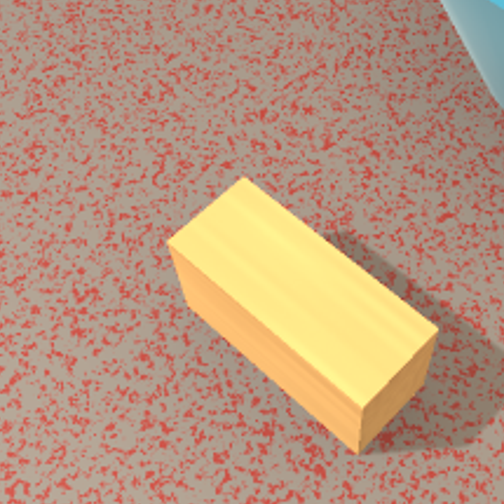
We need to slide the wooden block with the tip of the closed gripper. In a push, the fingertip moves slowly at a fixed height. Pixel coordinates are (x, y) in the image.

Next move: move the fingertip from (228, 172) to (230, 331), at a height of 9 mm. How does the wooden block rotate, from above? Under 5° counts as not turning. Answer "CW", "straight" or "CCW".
CCW

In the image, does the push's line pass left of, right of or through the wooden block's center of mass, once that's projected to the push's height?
Left of it

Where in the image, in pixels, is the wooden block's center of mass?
(300, 316)
